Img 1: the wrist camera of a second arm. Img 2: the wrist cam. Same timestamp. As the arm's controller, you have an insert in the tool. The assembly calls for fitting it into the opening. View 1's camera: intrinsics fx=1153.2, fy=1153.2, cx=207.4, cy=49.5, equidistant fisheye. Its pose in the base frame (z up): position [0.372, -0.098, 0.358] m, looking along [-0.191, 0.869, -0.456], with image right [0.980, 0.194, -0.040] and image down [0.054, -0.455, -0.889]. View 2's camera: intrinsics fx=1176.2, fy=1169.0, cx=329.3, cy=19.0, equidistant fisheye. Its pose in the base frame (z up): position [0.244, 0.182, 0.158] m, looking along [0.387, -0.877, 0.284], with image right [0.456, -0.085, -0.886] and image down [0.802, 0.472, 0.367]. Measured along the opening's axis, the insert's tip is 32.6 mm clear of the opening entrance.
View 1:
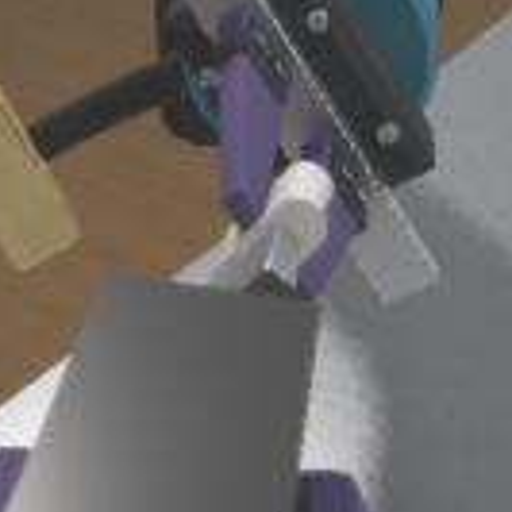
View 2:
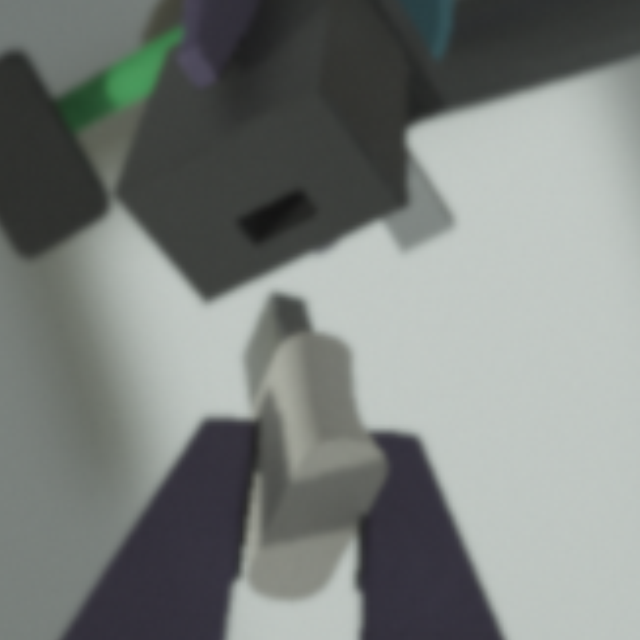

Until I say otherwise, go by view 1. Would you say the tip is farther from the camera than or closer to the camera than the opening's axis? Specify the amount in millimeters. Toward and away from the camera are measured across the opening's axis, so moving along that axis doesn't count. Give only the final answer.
farther, 2.5 mm
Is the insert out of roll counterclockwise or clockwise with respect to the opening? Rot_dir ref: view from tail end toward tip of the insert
counterclockwise
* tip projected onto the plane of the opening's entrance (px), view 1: (228, 429)
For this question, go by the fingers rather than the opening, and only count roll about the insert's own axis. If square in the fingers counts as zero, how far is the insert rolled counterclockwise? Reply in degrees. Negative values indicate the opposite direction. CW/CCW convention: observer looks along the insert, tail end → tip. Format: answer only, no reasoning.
-17
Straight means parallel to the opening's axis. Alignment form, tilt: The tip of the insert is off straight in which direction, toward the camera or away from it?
The tip is off straight by 13° toward the camera.
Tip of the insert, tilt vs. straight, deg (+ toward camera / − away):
13°
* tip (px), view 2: (273, 328)
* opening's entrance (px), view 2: (278, 218)
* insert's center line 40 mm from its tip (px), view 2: (308, 495)
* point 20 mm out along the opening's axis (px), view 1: (248, 335)
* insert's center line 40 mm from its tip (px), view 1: (275, 225)
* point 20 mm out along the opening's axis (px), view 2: (268, 286)
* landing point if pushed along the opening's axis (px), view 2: (289, 211)
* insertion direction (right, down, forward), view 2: [0.04, -0.41, 0.91]
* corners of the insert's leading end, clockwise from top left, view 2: (269, 288), (307, 298), (277, 366), (241, 357)
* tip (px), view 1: (255, 301)
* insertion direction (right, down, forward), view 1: [-0.16, 0.39, -0.91]
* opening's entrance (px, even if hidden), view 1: (230, 417)
